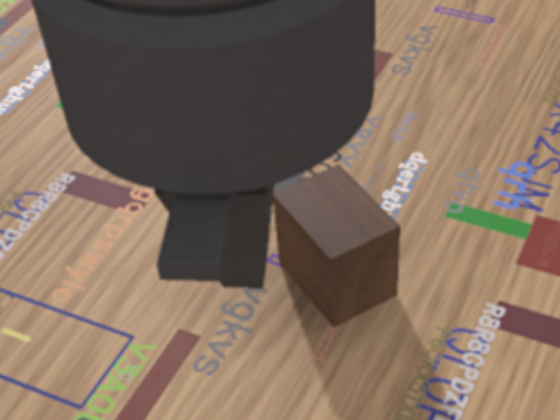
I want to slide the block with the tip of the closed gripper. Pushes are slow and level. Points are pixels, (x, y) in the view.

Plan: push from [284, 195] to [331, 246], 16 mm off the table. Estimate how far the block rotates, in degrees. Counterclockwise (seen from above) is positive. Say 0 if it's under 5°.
0
